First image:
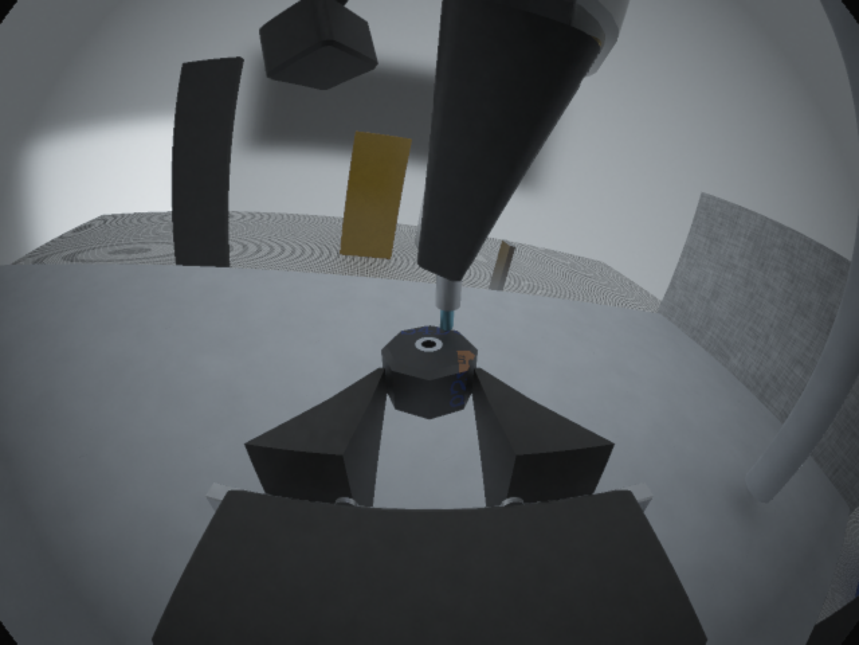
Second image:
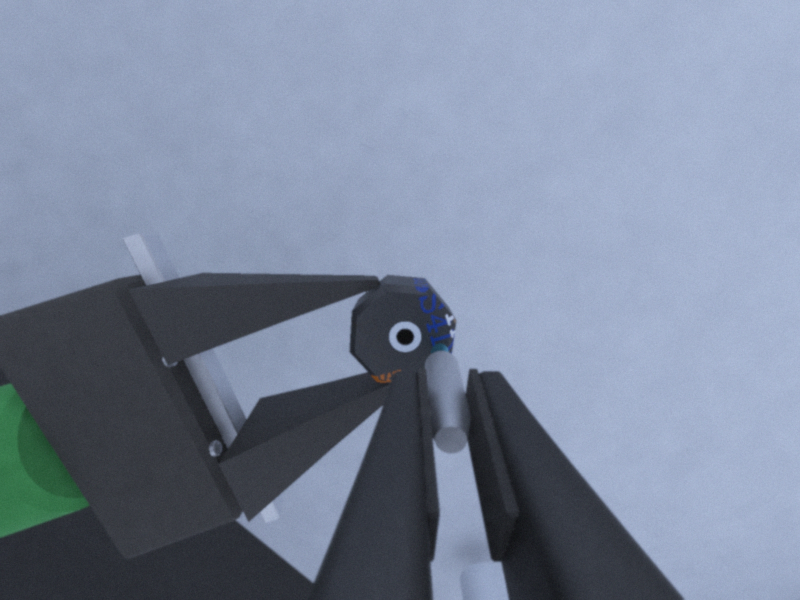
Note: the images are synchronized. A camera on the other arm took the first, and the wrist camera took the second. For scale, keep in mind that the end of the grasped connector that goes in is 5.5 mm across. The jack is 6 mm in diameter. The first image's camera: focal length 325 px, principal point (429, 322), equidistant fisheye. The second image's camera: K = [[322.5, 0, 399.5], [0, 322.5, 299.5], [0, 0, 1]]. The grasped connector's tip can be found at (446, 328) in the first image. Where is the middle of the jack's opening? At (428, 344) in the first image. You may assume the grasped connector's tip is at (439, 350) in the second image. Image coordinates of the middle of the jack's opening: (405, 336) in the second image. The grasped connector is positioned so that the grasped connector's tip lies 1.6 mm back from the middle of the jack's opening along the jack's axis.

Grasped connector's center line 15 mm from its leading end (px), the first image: (448, 295)
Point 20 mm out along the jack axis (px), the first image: (428, 296)
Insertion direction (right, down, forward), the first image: [0.00, 0.88, 0.47]
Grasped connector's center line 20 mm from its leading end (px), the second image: (443, 382)
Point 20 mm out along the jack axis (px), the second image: (406, 362)
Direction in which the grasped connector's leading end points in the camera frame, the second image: [0.06, -0.27, 0.96]
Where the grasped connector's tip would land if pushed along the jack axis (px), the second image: (439, 348)
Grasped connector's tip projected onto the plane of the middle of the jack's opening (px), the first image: (446, 332)

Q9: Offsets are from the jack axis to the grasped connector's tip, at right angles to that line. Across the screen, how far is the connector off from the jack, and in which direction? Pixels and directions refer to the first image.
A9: 7 mm to the right

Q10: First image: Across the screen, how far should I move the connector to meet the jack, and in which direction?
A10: 7 mm to the left

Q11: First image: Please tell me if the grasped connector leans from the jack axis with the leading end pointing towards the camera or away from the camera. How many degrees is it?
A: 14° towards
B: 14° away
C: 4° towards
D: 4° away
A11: D

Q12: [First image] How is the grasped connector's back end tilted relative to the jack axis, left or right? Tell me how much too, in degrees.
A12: 1° right

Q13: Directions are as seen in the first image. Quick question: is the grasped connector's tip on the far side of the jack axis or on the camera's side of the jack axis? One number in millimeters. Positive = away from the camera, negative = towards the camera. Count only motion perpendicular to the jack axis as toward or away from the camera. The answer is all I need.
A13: 10

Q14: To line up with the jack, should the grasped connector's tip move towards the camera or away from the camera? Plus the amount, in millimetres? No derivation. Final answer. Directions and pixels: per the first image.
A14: 10 mm towards
